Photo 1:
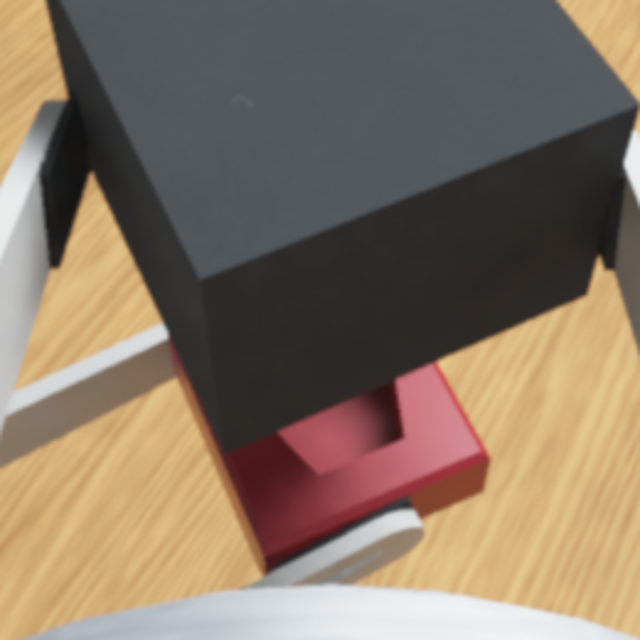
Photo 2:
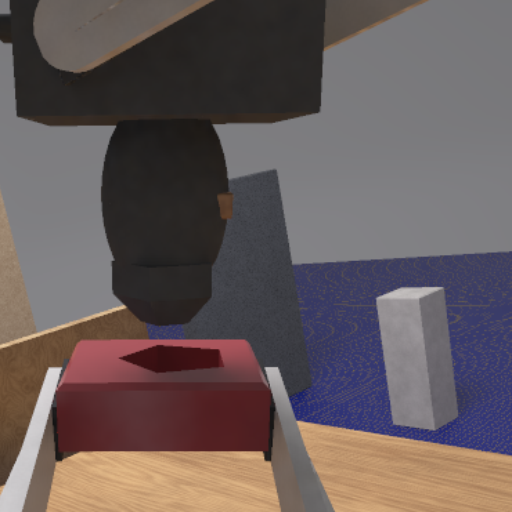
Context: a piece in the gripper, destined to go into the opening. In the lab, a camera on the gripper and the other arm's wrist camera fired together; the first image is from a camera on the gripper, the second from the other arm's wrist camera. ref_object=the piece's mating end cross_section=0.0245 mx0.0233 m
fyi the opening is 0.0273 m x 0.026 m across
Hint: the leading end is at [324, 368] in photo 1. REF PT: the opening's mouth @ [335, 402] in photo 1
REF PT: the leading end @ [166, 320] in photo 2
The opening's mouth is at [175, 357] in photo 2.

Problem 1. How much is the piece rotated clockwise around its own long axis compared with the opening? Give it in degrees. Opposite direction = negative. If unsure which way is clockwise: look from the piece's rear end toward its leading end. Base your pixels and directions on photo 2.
-1.5
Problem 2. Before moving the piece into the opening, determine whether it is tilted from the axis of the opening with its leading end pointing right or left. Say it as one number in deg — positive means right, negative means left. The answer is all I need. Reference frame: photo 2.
0.4
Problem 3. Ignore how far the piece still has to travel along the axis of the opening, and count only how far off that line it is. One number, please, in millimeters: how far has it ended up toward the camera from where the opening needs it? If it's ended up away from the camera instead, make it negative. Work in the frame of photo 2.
+1.2 mm
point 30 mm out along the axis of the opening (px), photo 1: [336, 317]
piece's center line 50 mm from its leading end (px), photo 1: [323, 202]
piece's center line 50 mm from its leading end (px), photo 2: [164, 103]
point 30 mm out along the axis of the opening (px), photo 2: [175, 236]
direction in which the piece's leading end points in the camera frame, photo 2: [0.01, 0.95, 0.30]
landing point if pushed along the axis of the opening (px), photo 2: [166, 359]
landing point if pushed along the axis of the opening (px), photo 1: [324, 394]
